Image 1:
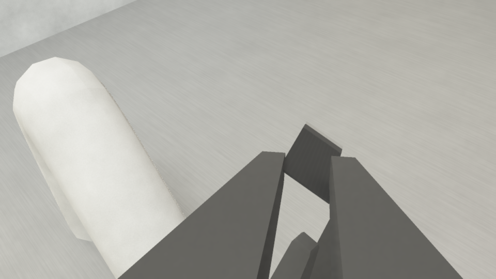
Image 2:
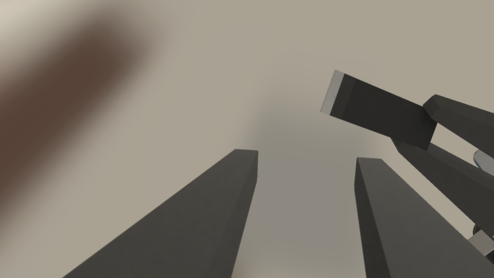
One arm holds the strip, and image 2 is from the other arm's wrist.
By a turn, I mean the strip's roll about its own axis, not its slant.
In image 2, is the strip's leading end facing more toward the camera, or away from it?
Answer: toward
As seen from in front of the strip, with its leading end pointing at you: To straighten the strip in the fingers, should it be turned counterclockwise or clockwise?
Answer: clockwise
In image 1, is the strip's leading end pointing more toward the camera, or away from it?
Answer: away
